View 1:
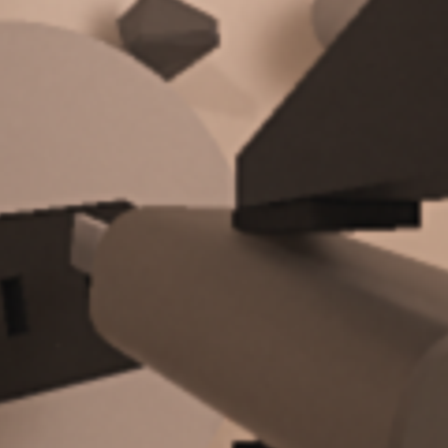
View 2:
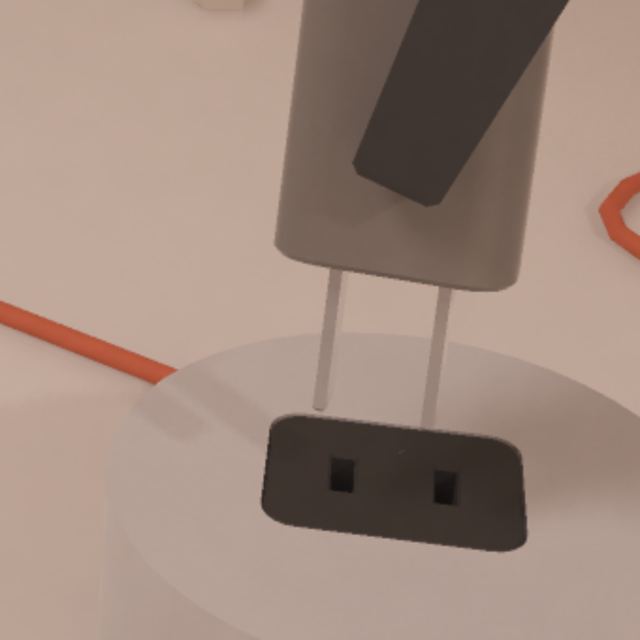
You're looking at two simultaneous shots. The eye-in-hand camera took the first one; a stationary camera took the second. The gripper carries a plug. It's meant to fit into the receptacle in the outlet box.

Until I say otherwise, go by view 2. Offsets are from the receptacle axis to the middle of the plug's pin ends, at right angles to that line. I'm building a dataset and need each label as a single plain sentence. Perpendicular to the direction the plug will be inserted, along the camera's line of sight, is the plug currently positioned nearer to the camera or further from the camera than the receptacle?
It is positioned nearer to the camera.
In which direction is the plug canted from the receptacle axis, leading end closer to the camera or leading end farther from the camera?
closer
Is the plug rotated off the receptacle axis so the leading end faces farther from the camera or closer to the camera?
closer
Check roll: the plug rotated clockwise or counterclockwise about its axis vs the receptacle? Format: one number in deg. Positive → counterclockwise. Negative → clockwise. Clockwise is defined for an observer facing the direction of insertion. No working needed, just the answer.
-8
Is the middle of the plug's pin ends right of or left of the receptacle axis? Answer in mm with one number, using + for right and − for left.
-3
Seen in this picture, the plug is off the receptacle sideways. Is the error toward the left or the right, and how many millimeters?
Toward the left, 3 mm
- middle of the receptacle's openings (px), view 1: [58, 298]
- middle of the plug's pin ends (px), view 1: [120, 239]
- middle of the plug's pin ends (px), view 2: [375, 414]
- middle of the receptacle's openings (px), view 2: [394, 479]
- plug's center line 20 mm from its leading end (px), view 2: [396, 251]
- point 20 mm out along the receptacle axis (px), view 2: [410, 339]
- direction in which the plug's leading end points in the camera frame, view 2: [-0.10, 0.98, 0.18]
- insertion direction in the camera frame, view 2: [-0.03, 0.92, 0.40]
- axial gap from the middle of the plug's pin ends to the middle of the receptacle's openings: 14 mm
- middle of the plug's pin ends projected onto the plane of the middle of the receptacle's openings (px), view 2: [364, 511]
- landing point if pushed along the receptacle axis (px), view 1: [72, 240]
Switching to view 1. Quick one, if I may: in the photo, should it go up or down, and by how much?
Down, 8 mm
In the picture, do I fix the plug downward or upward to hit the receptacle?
Fix it downward in the picture.
